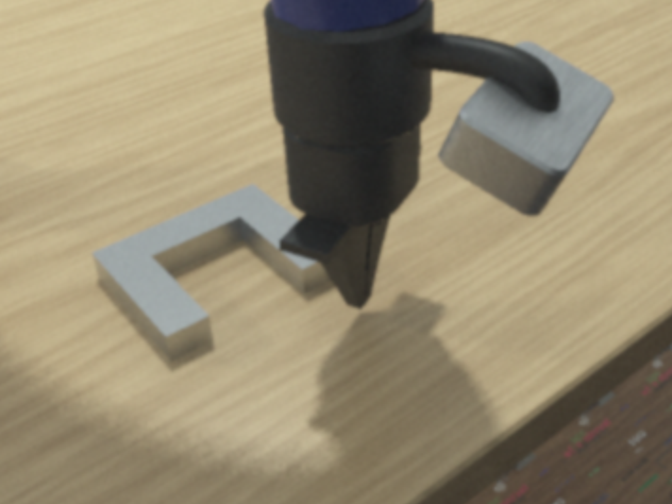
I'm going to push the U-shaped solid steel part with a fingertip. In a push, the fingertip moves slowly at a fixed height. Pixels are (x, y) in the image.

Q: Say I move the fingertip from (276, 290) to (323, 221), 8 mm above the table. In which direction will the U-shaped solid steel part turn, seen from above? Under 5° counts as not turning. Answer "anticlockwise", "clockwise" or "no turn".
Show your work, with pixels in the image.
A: In the image, it goes mostly up.
The center of mass is at (209, 257).
The push's line passes right of the center of mass.
Pushing up, right of the center of mass, turns it counterclockwise.
Answer: anticlockwise
